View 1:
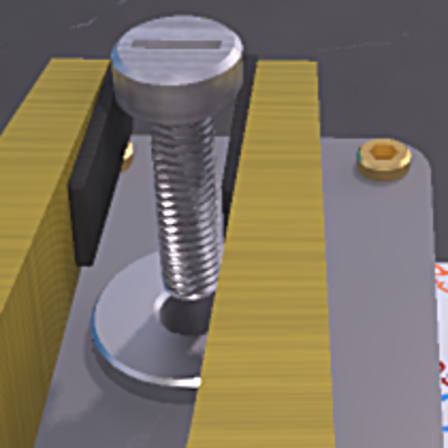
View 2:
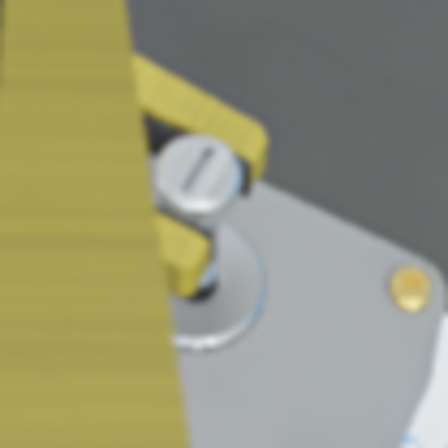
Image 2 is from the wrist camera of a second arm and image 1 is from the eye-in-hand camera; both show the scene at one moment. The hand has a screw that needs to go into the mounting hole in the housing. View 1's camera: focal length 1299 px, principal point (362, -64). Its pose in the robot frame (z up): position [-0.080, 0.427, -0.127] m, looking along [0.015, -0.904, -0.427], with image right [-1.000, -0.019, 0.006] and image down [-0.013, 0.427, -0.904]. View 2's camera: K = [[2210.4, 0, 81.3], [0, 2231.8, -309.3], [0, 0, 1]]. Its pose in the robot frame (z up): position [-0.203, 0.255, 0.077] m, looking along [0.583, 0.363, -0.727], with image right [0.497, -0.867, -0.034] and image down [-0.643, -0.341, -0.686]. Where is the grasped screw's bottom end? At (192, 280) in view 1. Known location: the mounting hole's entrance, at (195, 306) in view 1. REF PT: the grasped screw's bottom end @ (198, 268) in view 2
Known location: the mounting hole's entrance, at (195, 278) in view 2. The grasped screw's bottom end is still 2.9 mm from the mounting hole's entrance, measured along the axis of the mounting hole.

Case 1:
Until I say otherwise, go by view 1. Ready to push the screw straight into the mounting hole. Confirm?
Yes. It's lined up and straight, so slide it straight in.
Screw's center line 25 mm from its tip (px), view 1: (177, 57)
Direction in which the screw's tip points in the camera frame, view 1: [0.00, 0.90, 0.43]
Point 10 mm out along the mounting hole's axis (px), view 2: (196, 243)
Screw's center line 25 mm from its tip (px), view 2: (198, 174)
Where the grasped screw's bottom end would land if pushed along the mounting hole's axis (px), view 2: (198, 278)
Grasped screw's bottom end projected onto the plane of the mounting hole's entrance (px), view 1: (194, 304)
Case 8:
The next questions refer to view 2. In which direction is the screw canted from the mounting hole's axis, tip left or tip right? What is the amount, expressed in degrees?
0°
